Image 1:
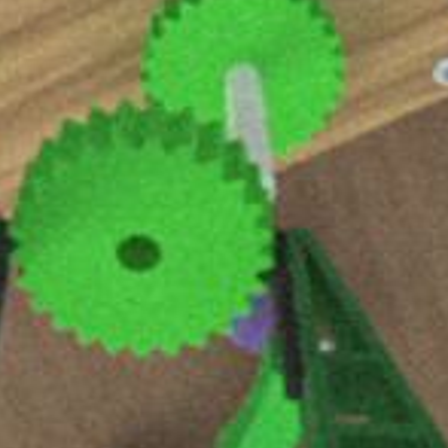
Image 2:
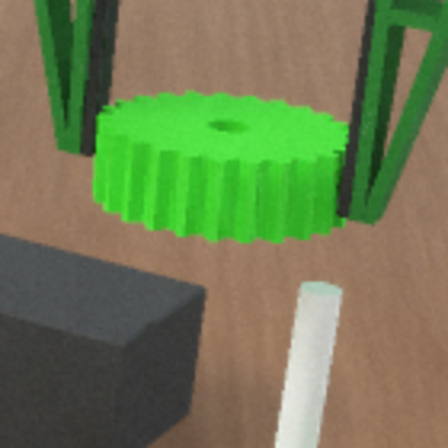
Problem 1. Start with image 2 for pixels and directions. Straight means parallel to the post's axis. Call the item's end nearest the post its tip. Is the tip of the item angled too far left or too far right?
Too far right

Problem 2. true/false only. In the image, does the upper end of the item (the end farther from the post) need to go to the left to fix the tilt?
false

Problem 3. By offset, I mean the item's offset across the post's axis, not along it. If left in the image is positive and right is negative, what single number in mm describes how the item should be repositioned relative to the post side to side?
-15 mm

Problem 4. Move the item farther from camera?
No

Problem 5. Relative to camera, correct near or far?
Near
